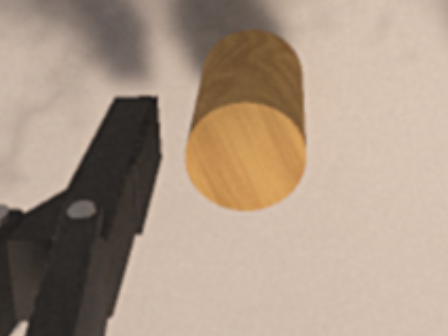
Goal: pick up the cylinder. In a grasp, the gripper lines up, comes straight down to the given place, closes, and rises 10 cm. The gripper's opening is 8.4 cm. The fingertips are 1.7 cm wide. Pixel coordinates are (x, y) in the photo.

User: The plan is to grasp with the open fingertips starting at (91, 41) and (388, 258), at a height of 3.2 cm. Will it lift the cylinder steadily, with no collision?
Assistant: Yes
